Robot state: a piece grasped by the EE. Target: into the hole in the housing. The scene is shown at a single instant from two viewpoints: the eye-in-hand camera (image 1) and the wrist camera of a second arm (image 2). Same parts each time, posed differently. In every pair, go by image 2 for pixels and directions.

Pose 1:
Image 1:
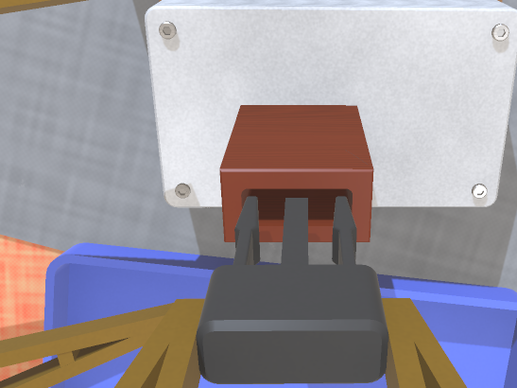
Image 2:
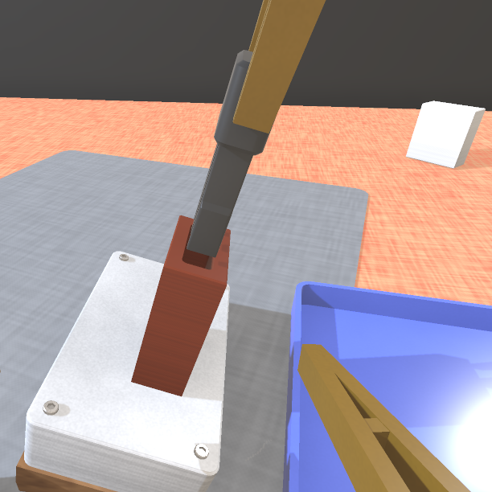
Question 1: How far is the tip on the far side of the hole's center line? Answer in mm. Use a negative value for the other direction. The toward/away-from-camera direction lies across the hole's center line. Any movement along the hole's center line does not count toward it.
0.0
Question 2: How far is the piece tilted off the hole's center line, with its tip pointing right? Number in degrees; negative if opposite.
0
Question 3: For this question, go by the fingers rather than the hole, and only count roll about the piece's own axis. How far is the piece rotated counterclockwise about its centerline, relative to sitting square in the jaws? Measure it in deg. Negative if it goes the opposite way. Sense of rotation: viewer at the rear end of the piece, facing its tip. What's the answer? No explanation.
0
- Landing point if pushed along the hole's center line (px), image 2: [201, 245]

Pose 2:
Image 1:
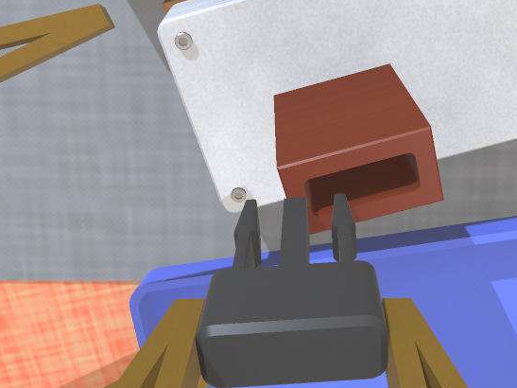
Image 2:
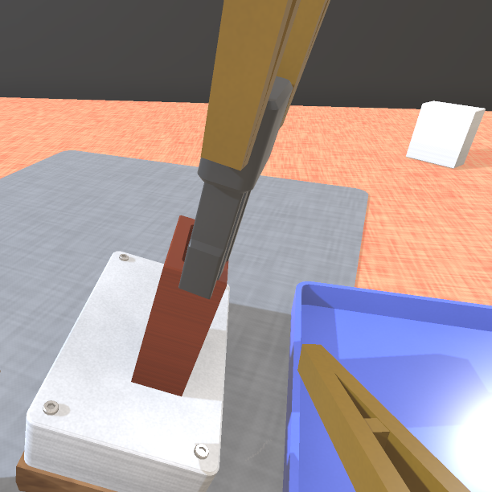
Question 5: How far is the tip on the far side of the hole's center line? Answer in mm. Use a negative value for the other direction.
-13.4
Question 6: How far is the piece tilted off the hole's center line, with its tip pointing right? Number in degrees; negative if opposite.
3
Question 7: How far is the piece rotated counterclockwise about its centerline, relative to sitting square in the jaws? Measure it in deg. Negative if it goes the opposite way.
4
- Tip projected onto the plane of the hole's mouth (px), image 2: [204, 274]

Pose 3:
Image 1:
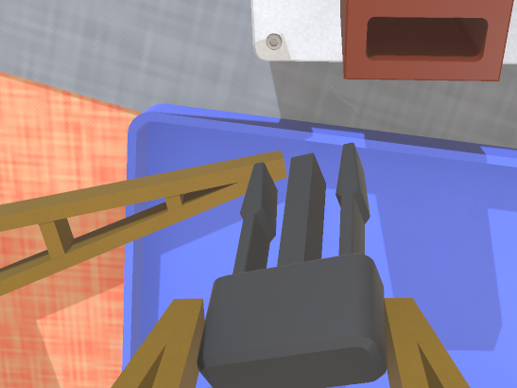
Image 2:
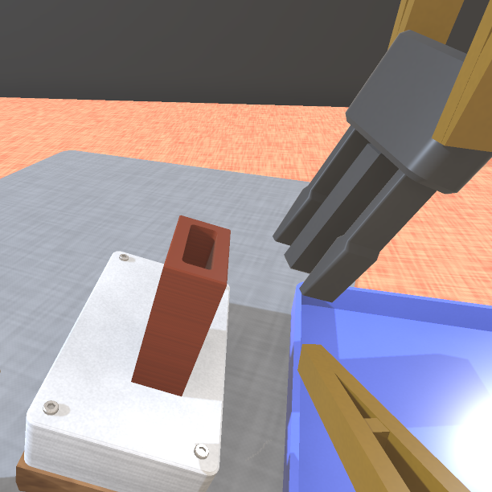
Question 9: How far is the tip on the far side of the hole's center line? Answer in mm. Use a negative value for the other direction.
-16.9
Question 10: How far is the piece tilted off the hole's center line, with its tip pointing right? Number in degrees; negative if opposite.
-10
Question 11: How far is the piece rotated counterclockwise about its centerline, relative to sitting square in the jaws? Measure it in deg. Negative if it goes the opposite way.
19
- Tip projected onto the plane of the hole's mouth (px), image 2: [276, 313]

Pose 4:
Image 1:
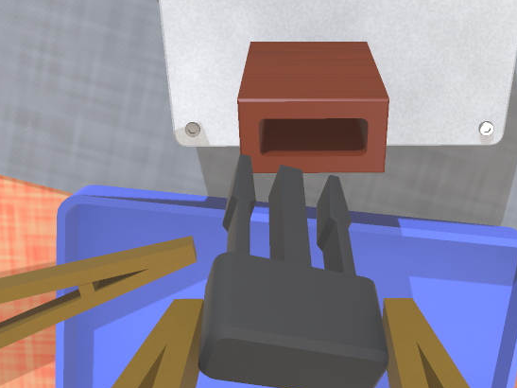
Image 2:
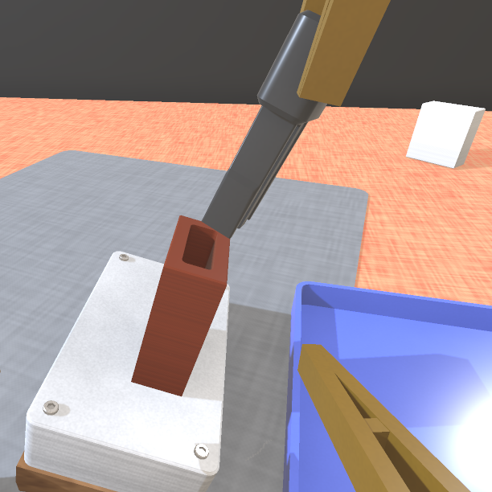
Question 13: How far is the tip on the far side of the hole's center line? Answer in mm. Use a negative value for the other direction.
-5.2
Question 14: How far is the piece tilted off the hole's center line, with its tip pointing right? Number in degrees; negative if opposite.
-9
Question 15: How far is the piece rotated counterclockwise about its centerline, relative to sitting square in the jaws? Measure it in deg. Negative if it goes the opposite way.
-18
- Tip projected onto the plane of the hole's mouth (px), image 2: [213, 259]

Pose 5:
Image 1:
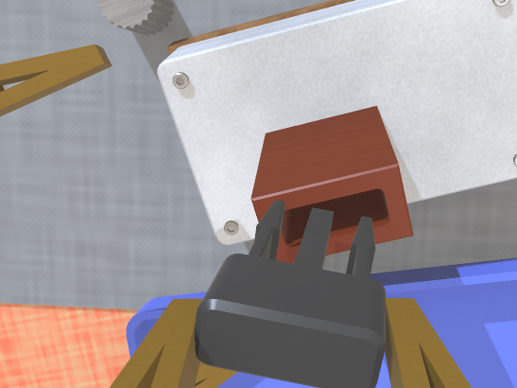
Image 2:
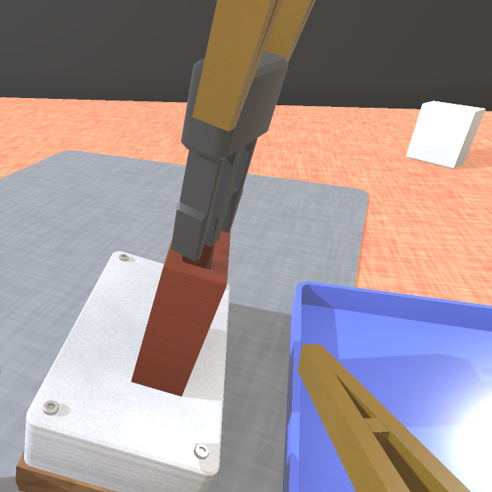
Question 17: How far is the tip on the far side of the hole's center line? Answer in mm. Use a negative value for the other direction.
-2.7
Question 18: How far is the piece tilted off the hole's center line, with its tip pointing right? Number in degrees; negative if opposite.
4
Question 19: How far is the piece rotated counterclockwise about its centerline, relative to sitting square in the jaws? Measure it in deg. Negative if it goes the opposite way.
-9
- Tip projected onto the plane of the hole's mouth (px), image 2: [198, 249]

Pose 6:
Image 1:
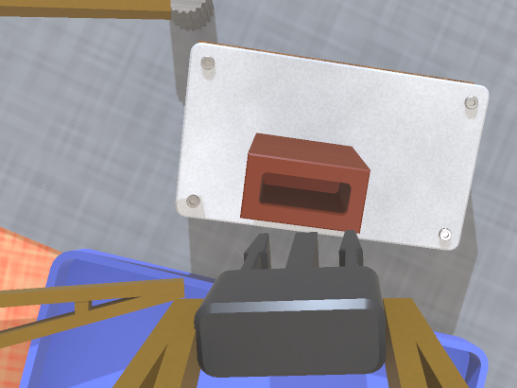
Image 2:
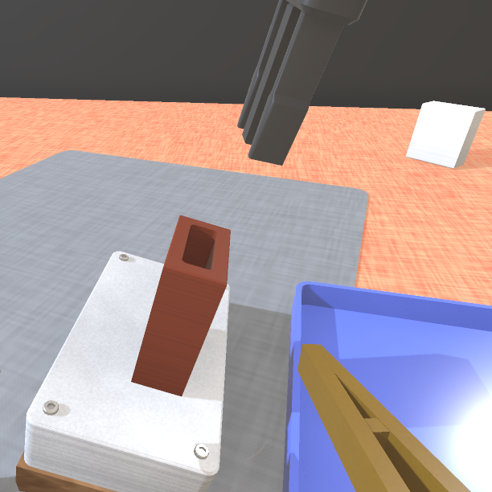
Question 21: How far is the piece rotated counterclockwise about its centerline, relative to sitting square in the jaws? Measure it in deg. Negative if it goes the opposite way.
3
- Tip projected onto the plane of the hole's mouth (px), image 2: [219, 250]
